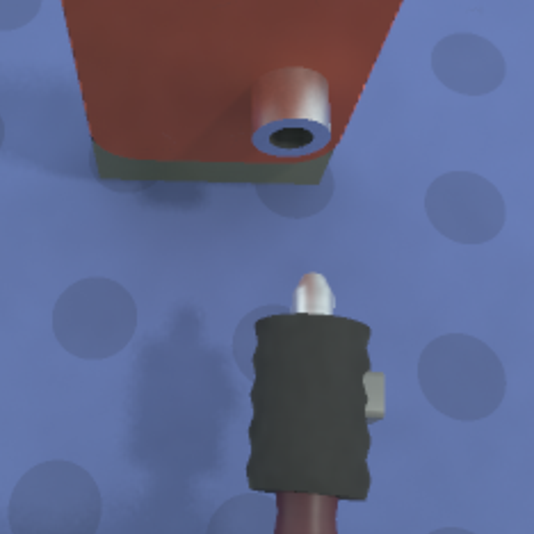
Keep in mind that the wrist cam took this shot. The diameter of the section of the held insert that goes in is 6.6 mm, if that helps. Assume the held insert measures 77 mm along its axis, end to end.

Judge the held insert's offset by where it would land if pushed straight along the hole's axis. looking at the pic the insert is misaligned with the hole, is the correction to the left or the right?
to the left

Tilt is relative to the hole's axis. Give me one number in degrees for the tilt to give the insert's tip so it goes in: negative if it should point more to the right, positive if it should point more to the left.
+4°

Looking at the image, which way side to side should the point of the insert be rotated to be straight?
Left

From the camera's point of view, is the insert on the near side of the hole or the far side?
The far side.

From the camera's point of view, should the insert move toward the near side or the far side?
Toward the near side.

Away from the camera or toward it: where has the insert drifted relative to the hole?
Away from it
